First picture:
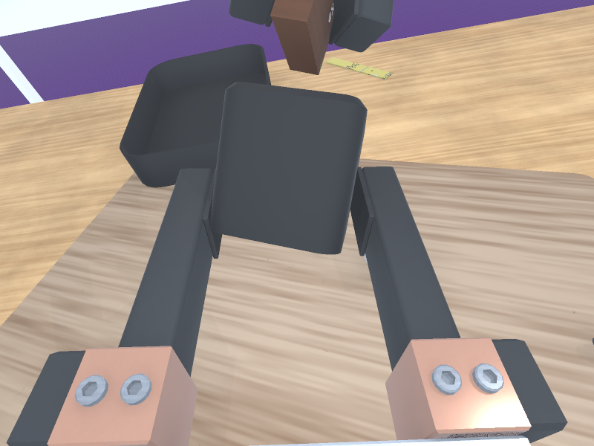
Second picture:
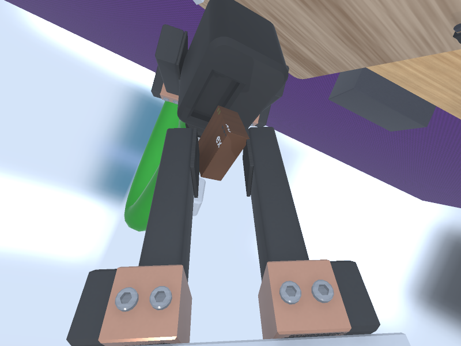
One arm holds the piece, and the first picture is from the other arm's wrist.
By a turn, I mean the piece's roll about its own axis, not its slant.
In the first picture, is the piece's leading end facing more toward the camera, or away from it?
Toward

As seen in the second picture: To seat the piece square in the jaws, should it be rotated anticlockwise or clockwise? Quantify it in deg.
29° anticlockwise

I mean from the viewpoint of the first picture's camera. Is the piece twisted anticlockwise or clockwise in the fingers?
Anticlockwise

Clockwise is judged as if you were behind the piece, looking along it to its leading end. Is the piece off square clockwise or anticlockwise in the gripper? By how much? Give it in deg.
29° clockwise
